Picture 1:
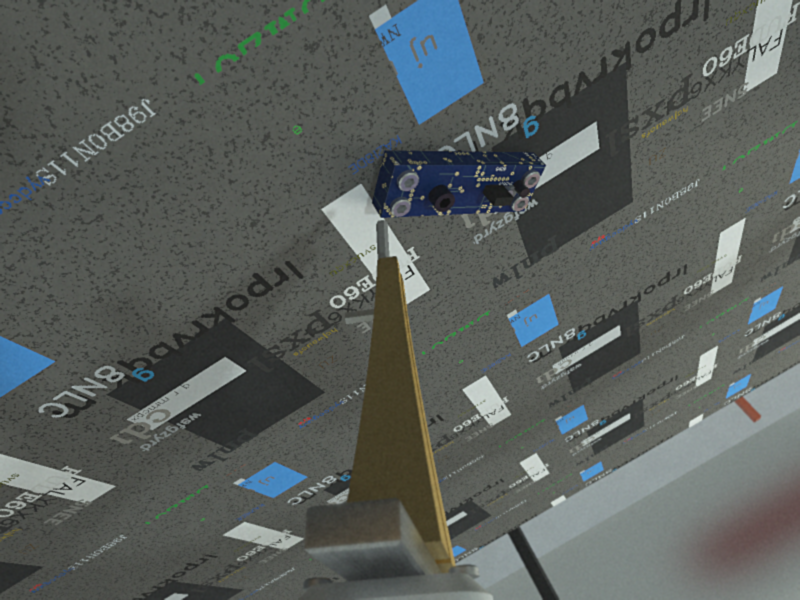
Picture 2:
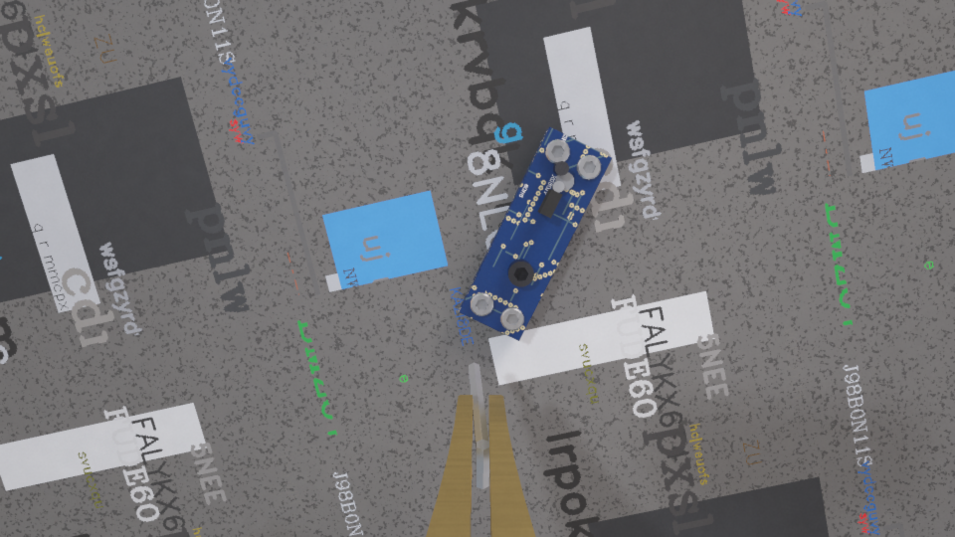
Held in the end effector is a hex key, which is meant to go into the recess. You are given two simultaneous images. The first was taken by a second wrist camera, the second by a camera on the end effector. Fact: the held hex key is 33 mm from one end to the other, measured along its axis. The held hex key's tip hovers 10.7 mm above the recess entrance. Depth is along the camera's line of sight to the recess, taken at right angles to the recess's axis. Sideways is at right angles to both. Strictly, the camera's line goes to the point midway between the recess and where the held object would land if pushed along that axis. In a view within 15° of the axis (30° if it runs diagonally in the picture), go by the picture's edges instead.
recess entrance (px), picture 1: (445, 203)
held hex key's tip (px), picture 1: (381, 223)
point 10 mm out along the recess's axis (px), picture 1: (458, 221)
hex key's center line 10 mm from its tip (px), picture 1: (383, 249)
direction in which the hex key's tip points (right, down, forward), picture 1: [-0.06, -0.84, 0.54]
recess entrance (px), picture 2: (521, 274)
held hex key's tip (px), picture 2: (473, 367)
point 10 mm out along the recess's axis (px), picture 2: (523, 279)
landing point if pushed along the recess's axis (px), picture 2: (474, 356)
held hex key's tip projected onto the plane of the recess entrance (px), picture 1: (369, 202)

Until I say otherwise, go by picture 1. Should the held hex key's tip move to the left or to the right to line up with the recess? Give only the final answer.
right

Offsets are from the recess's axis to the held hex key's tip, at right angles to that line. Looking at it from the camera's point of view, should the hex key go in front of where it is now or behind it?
behind

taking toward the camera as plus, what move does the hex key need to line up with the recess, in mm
-19.7 mm

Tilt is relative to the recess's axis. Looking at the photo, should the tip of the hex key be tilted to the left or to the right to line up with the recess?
To the left.

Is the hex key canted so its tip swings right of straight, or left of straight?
Right
